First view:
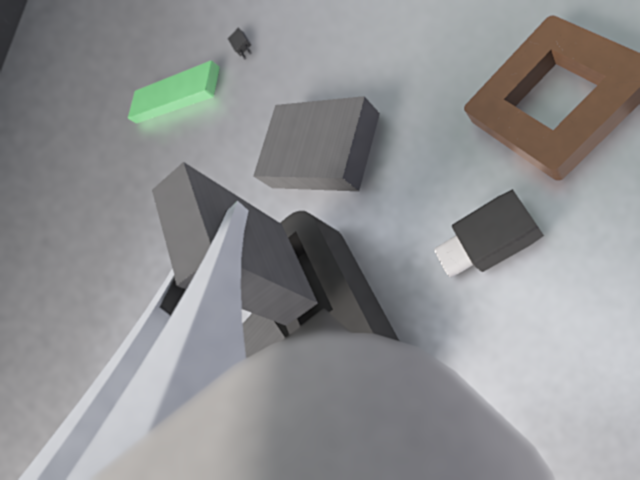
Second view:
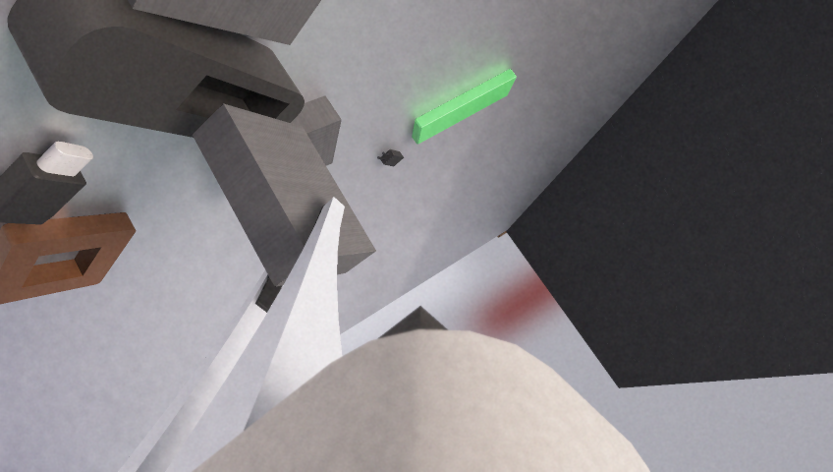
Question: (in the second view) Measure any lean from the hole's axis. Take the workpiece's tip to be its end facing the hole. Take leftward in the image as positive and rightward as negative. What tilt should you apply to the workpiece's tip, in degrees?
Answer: 2°
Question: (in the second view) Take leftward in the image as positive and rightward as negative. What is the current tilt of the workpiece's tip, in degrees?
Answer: -2°
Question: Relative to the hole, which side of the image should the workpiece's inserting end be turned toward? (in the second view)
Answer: Left
